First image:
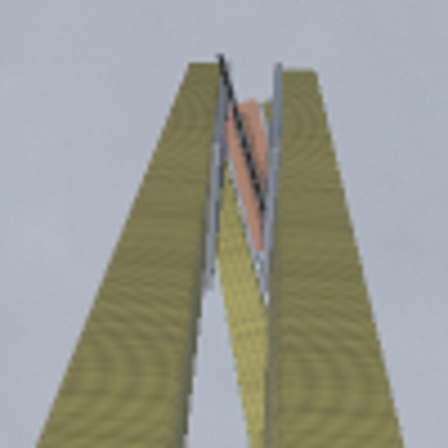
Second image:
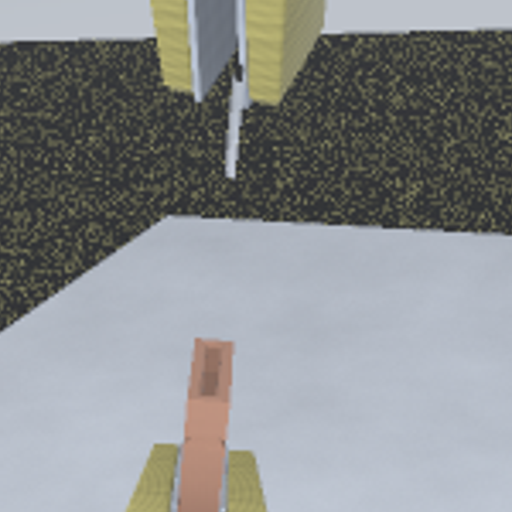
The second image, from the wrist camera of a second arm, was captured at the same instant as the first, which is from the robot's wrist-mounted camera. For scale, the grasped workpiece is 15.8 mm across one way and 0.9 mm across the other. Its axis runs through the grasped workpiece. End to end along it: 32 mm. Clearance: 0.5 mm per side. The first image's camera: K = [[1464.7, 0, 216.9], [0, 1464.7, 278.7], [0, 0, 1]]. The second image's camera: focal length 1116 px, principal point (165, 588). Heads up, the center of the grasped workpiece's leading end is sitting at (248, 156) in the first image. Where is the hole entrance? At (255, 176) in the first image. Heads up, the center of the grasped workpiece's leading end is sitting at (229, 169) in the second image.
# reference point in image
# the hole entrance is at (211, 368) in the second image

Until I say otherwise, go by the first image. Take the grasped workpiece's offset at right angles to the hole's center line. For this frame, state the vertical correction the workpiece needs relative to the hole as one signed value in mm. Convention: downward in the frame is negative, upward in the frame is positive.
-3.4 mm
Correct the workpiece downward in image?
Yes
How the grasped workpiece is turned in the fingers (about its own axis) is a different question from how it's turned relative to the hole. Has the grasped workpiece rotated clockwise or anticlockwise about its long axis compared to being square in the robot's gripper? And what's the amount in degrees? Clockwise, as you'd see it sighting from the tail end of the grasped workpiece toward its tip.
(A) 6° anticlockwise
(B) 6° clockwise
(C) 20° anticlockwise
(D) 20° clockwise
C
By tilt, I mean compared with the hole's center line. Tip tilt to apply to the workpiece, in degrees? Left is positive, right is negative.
+2°
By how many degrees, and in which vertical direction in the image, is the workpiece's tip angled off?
6° down
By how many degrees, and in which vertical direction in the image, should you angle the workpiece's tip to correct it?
6° up
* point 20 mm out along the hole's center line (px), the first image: (256, 183)
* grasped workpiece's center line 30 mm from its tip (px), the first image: (241, 133)
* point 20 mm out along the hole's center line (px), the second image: (226, 210)
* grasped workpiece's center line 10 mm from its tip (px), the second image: (238, 77)
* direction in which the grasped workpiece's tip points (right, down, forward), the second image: [-0.07, 0.89, 0.46]
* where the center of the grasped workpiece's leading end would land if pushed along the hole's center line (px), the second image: (211, 358)
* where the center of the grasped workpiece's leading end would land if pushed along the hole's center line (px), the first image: (248, 151)
